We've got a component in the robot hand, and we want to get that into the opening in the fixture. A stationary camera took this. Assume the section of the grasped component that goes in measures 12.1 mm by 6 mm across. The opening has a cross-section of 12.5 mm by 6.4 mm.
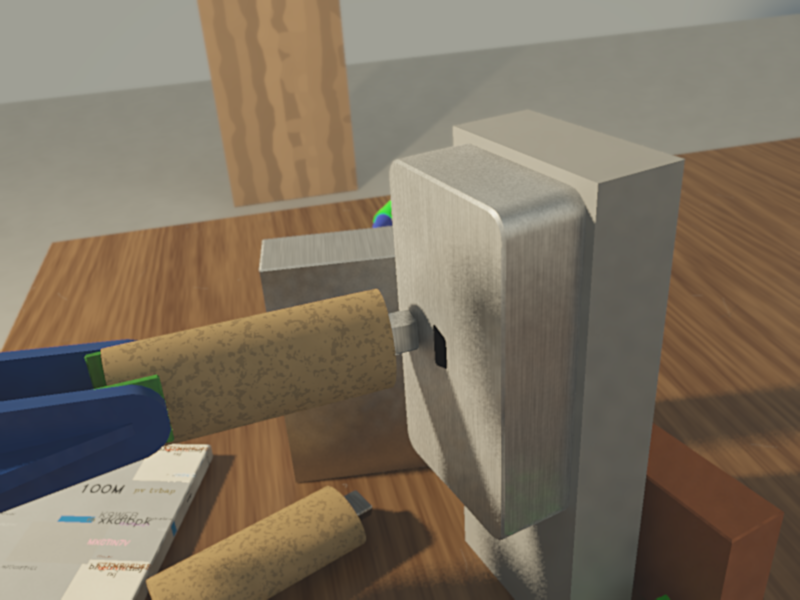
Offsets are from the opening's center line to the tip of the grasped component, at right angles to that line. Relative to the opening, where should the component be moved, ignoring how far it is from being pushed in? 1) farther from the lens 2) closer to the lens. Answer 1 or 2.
2

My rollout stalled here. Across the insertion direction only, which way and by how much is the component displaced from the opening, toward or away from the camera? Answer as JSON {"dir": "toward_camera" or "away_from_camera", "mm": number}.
{"dir": "away_from_camera", "mm": 11.4}

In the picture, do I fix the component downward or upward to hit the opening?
Fix it downward in the picture.

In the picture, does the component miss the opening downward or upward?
It misses upward in the picture.

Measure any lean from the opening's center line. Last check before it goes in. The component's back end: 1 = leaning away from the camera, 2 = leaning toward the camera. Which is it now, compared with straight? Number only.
1

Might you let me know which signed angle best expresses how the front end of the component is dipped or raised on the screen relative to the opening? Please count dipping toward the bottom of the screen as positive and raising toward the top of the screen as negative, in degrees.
+5°

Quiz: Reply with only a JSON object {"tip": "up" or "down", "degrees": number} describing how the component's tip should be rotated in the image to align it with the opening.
{"tip": "up", "degrees": 5}
